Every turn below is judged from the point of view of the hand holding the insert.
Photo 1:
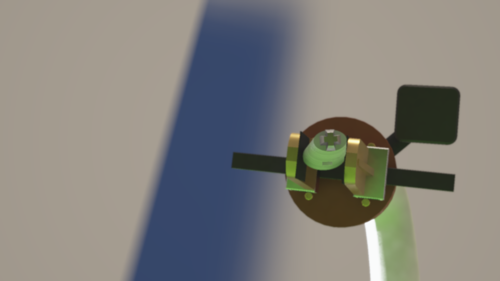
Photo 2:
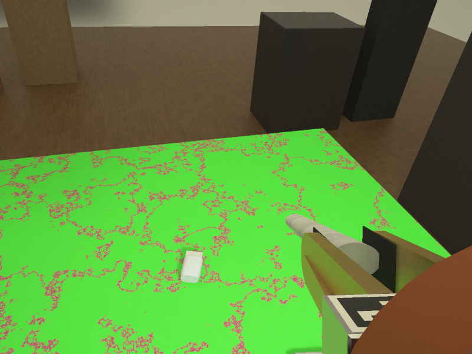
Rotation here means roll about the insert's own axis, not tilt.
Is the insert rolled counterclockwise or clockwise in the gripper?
clockwise

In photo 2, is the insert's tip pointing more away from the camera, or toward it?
away
